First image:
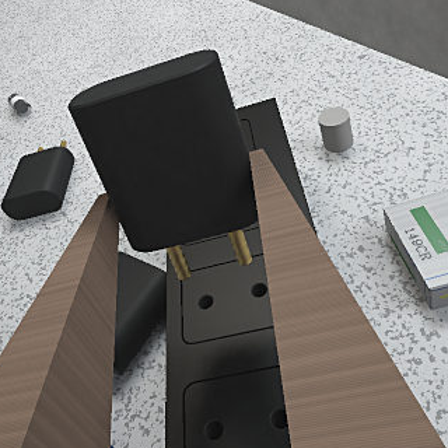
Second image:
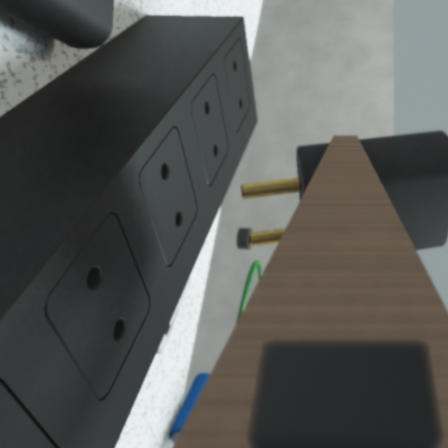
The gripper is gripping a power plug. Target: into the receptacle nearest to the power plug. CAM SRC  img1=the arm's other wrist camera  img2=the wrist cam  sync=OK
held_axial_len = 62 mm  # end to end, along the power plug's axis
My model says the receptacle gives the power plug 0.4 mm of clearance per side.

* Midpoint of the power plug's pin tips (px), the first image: (215, 269)
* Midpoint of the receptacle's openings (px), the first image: (231, 296)
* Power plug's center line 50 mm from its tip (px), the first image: (157, 120)
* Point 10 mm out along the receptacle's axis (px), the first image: (223, 279)
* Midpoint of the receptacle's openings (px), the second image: (172, 196)
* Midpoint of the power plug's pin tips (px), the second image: (245, 216)
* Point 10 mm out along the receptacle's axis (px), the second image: (203, 197)
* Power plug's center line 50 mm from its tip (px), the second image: (404, 195)
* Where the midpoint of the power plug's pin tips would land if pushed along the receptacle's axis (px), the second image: (164, 214)
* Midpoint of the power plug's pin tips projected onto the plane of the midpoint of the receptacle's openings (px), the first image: (237, 314)
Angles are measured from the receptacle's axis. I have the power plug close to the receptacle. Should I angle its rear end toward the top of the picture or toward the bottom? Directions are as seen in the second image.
Bottom
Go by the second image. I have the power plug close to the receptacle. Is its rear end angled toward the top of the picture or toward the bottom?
Top
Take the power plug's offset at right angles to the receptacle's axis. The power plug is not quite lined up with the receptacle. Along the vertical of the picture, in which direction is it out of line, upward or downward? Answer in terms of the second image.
Downward
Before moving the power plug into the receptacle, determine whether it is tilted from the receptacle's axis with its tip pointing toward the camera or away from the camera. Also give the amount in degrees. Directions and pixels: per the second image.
Toward, 12 degrees
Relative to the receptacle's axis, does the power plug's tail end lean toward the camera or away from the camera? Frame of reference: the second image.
Away
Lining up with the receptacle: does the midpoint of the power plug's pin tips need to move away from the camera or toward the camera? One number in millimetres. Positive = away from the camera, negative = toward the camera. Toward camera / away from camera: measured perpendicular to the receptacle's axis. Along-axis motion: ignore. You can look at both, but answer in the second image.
4.8
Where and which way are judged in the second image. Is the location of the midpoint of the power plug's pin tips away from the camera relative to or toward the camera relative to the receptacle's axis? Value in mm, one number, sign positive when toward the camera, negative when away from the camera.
4.8
